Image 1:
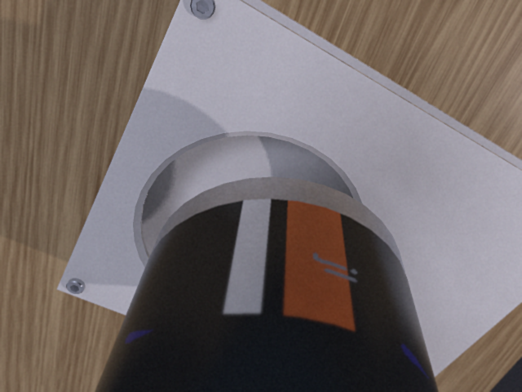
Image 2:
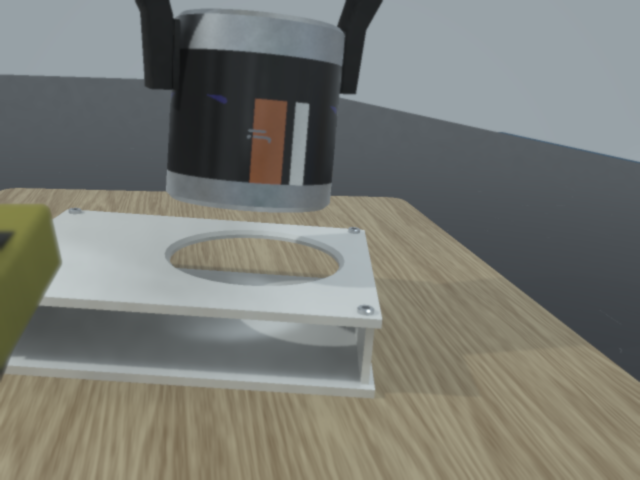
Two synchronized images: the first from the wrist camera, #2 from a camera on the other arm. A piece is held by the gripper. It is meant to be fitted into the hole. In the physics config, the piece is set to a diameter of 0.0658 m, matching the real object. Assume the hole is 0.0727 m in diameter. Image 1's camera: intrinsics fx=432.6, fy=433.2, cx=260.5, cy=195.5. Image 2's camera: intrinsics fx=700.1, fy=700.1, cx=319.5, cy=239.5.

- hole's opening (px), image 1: [249, 240]
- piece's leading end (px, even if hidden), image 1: [275, 275]
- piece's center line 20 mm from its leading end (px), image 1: [271, 337]
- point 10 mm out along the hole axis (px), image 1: [249, 259]
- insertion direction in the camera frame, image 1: [0.00, -0.50, 0.87]
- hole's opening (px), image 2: [255, 254]
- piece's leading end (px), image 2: [248, 200]
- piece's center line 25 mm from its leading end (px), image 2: [253, 138]
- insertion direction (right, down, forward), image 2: [-0.07, 0.96, 0.28]
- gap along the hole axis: 26.0 mm
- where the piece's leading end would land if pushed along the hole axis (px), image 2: [246, 261]
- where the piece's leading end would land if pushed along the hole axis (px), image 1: [273, 221]
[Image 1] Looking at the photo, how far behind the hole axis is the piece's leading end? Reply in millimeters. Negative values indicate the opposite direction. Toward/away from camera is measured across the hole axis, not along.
-7.2
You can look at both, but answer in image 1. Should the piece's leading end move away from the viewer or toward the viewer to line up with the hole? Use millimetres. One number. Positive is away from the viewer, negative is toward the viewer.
7.2
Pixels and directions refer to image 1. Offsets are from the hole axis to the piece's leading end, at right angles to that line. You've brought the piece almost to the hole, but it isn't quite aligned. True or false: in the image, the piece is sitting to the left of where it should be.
False
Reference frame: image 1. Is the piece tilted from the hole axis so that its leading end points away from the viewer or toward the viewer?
toward
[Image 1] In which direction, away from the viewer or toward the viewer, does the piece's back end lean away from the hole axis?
away
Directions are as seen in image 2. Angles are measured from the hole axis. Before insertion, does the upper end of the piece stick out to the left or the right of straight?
right
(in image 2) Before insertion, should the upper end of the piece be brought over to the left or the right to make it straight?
left
